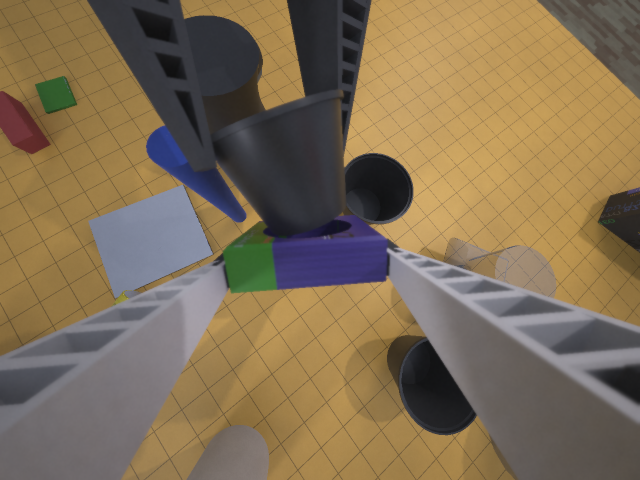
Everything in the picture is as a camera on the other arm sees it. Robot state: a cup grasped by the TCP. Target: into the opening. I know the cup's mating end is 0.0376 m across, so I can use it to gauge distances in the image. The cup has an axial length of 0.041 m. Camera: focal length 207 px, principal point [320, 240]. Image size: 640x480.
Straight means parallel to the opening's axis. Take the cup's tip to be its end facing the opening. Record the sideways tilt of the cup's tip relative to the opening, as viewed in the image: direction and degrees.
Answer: Right, 16°
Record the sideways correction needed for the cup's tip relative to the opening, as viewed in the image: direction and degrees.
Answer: Left, 16°
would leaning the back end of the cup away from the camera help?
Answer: yes
